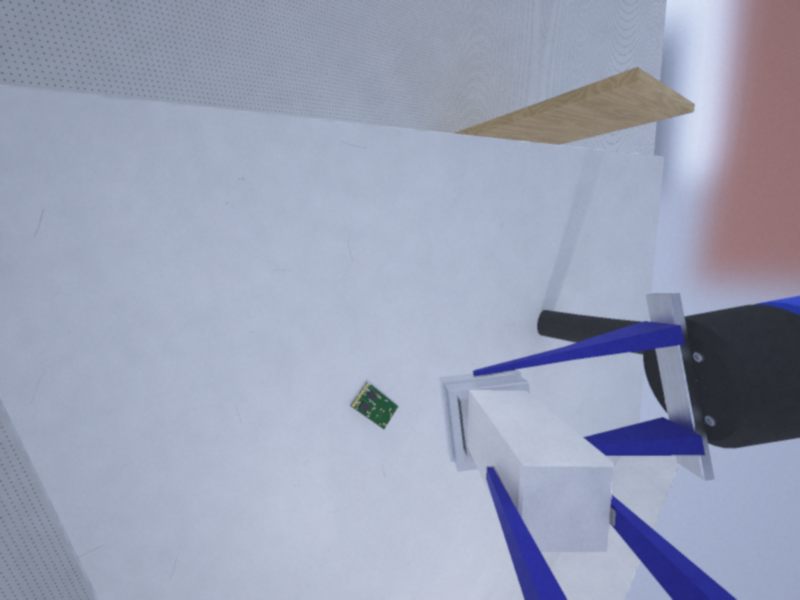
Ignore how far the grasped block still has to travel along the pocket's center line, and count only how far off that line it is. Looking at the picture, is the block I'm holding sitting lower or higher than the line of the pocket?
higher

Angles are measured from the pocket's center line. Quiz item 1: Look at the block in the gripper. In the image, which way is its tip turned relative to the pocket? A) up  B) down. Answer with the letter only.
A

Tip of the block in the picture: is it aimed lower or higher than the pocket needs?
higher

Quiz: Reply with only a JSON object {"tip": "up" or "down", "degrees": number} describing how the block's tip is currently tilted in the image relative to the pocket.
{"tip": "up", "degrees": 3}

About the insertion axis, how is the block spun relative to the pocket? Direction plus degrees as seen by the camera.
CW 8°
